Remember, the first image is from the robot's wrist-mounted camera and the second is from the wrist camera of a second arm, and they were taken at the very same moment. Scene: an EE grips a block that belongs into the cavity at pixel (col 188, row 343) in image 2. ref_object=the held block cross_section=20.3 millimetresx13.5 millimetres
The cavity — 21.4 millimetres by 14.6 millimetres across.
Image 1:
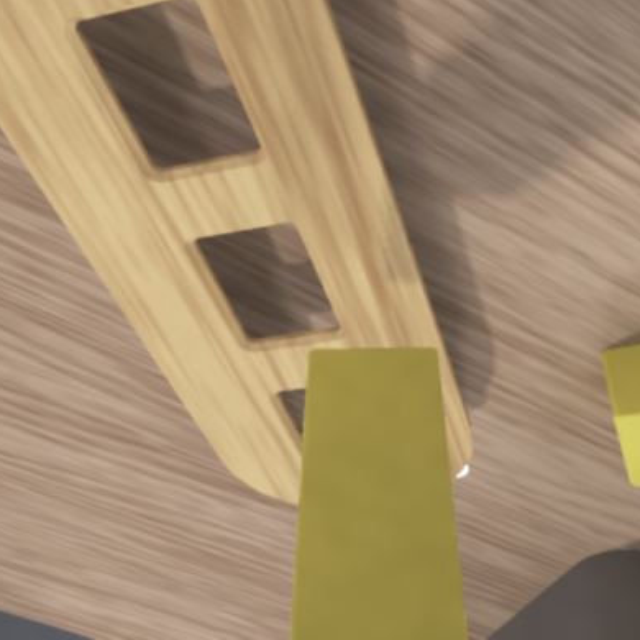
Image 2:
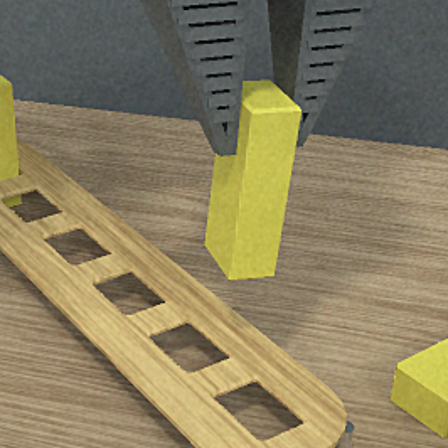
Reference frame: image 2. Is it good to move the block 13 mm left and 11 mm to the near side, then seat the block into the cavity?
Not yet. Tilt the block's tail end 3.8° left and 2.7° to the near side, pivoting on its leading end. Turn it 15.7° counterclockwise, as seen from its tail end. Then make that move, and push it straight in.
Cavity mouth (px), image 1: (268, 291)
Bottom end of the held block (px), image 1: (373, 404)
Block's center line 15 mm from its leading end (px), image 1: (375, 533)
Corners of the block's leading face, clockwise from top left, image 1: (315, 348), (430, 346), (423, 453), (322, 456)
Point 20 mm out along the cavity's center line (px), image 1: (240, 415)
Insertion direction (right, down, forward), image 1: [0.04, -0.60, 0.80]
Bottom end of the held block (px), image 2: (238, 261)
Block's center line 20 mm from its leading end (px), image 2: (247, 197)
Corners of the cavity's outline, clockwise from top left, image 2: (146, 333), (188, 317), (231, 354), (188, 371)
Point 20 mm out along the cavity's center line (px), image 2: (190, 285)
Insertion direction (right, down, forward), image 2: [0.02, 0.80, 0.60]
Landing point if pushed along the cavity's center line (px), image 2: (234, 324)
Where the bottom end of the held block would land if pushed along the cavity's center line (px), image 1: (383, 268)
